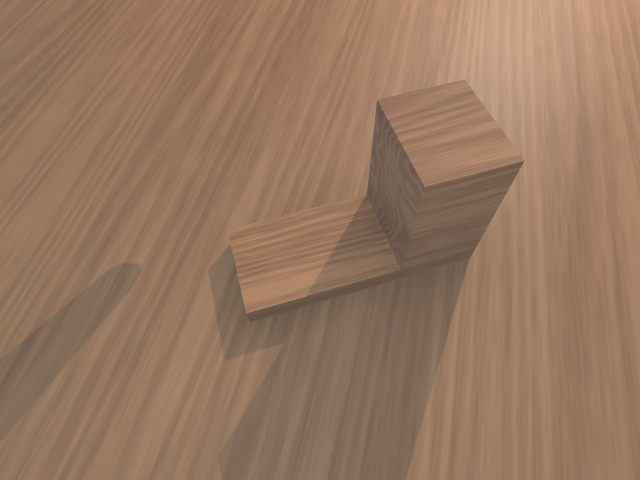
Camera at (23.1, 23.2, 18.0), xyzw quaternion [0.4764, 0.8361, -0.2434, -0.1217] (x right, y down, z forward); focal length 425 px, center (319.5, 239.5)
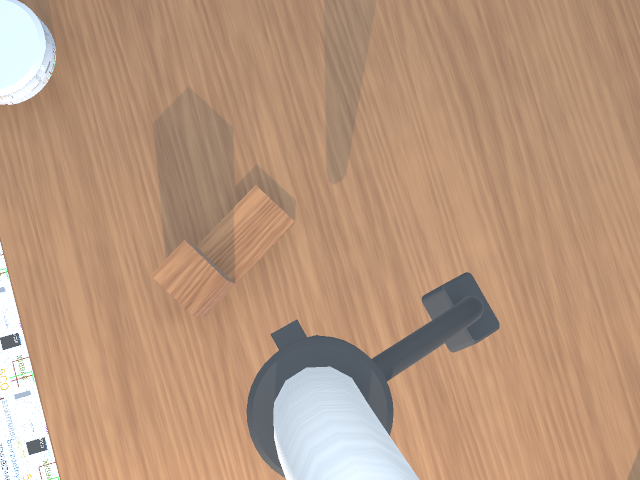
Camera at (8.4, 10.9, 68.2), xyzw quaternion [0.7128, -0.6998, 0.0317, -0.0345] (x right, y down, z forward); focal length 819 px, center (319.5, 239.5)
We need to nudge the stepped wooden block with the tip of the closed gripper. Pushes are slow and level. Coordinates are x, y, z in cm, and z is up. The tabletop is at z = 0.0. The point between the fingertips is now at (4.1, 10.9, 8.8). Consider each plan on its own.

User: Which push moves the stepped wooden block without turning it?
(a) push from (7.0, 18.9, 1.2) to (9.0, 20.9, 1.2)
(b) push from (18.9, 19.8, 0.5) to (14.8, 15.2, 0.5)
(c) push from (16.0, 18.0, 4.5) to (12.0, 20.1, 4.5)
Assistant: (c)

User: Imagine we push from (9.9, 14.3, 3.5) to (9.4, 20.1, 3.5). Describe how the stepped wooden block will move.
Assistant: It slides, and turns clockwise by about 15° (seen from above).

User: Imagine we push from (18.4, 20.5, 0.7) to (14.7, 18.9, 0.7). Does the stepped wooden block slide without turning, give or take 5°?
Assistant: No.

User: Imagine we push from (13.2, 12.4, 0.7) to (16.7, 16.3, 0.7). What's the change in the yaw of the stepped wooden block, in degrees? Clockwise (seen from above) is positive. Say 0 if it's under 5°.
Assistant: -23

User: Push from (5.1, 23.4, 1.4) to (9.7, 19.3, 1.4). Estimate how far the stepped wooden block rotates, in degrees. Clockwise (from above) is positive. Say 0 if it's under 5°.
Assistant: -22

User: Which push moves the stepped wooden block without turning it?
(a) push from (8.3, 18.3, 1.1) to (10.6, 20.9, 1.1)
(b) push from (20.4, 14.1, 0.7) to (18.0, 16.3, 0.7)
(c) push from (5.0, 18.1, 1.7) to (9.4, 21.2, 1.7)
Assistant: (b)
